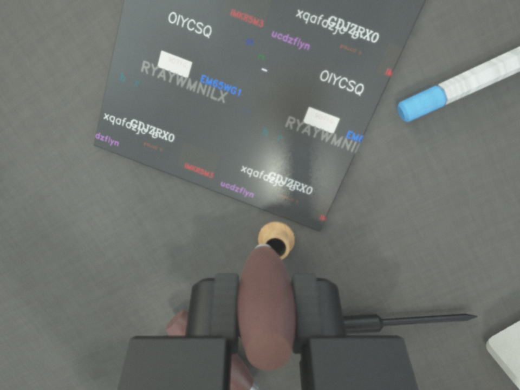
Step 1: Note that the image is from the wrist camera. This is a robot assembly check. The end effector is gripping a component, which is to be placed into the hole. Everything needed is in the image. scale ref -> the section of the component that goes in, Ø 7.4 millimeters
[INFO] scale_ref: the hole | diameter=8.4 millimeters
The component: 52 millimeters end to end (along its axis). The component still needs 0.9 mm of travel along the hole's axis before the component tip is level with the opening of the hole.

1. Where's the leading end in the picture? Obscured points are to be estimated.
(263, 250)

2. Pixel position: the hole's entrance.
(275, 247)

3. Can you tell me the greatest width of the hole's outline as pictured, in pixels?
22 px

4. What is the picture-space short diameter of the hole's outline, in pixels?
20 px

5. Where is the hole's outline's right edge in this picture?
(286, 249)

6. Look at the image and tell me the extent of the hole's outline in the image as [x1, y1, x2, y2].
[264, 237, 286, 257]

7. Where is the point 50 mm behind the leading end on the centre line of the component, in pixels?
(268, 346)

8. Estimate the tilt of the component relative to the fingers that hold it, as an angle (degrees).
33.4°

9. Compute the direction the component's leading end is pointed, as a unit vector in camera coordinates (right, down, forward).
[-0.01, -0.27, 0.96]

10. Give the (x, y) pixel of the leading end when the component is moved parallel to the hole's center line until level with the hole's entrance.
(263, 249)

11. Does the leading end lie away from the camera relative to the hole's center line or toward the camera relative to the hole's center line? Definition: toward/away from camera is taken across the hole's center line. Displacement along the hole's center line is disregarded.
away

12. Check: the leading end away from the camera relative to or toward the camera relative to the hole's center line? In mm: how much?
away, 1.6 mm
